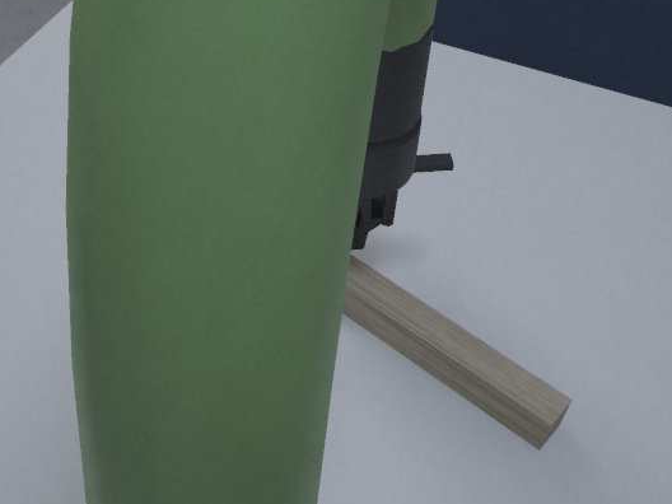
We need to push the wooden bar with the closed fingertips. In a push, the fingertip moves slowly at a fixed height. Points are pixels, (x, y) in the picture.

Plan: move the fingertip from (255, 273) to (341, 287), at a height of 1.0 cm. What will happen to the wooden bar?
It slides, and turns clockwise by about 15° (seen from above).
